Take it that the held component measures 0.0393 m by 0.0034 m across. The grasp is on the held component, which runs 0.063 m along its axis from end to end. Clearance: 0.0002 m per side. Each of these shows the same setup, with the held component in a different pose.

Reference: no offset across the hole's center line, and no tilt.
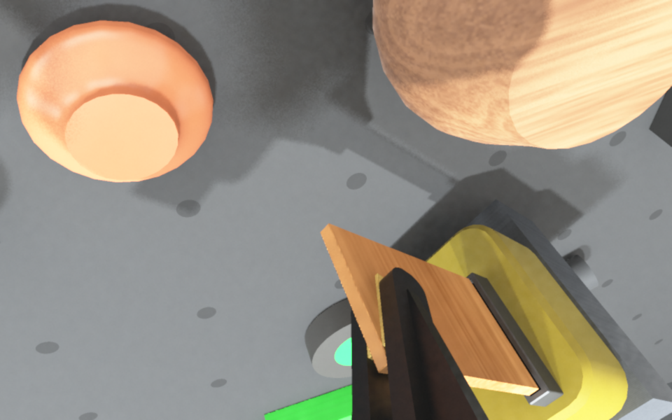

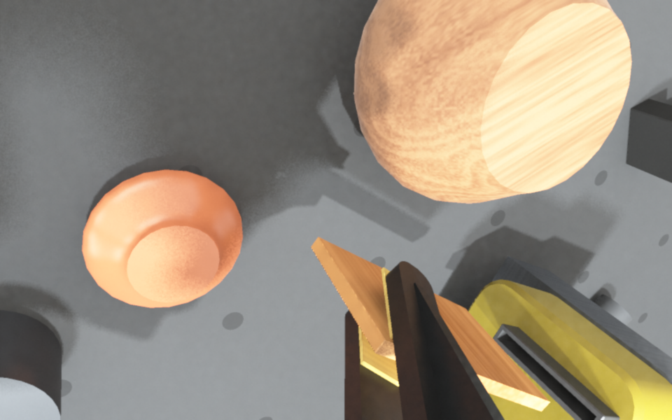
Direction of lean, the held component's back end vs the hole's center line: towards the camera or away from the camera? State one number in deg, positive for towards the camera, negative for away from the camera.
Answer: 3

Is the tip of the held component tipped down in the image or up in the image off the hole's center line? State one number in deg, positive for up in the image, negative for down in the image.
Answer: -8

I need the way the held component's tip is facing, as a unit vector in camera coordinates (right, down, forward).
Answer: [0.73, 0.39, 0.55]

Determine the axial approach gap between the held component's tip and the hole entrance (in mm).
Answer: 22.4 mm

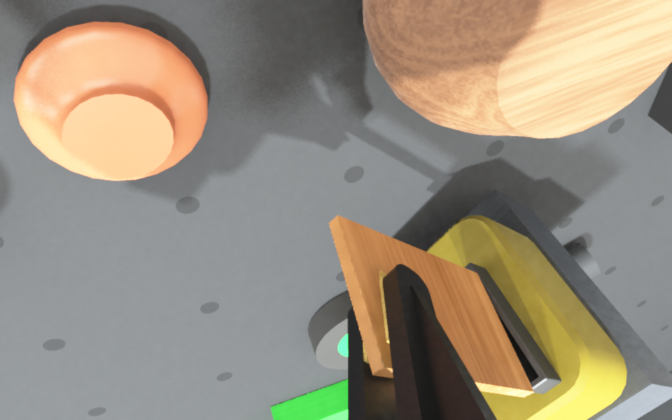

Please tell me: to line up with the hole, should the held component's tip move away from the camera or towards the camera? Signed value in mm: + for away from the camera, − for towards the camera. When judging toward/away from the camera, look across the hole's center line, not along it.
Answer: 1.9

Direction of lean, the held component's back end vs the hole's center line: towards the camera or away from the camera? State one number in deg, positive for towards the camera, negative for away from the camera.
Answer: 1

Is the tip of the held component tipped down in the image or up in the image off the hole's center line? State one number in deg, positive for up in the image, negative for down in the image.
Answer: -1

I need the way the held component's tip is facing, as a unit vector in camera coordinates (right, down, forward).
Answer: [0.71, 0.30, 0.64]

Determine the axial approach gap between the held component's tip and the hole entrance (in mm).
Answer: 0.6 mm

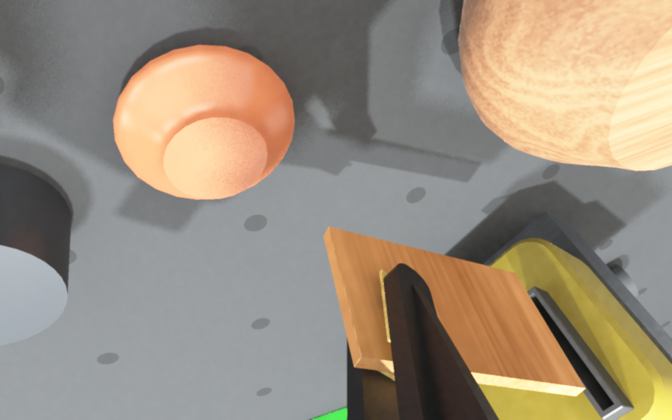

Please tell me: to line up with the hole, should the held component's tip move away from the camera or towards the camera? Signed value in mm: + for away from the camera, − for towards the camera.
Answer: 2.3

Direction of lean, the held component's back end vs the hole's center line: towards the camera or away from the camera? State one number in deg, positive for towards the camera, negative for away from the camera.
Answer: -17

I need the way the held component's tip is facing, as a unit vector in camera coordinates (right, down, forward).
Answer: [0.89, 0.23, 0.40]

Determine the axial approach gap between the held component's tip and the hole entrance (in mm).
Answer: 21.4 mm

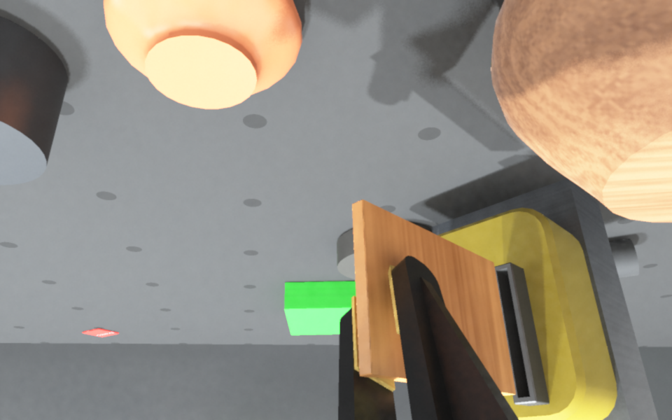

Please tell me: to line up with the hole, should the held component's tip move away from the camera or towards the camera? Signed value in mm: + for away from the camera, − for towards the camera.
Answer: 0.0

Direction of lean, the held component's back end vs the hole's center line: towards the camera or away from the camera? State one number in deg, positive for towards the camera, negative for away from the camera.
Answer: 0

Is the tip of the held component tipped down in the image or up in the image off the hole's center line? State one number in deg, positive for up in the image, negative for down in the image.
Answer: 0

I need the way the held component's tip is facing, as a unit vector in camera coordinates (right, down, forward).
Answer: [0.69, 0.30, 0.66]

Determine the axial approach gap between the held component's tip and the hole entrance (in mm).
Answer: 8.3 mm
